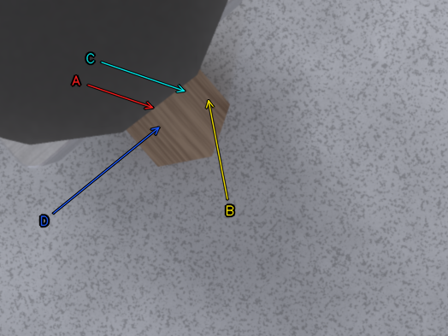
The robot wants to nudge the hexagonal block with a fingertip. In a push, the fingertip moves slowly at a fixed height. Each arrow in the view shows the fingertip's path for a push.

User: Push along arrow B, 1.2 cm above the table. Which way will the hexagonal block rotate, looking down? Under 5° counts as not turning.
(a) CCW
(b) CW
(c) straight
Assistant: a
